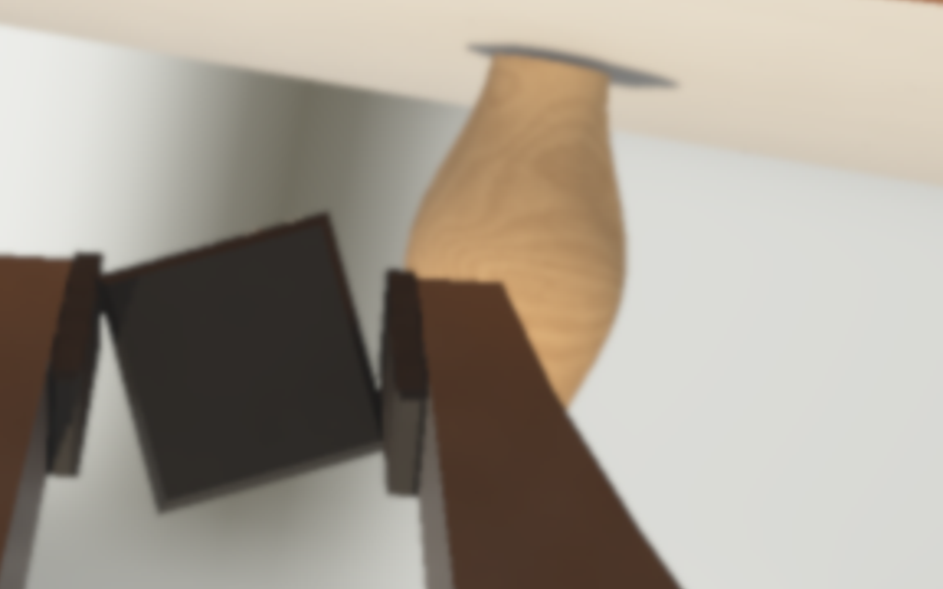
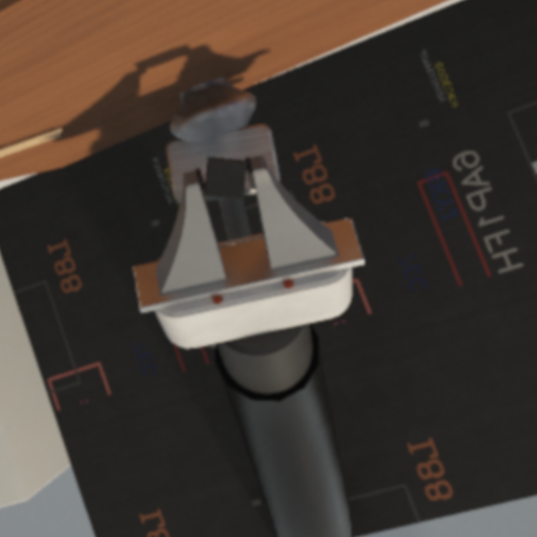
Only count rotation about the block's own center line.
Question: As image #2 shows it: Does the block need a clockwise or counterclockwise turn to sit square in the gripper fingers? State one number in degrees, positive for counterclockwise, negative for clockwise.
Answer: +19
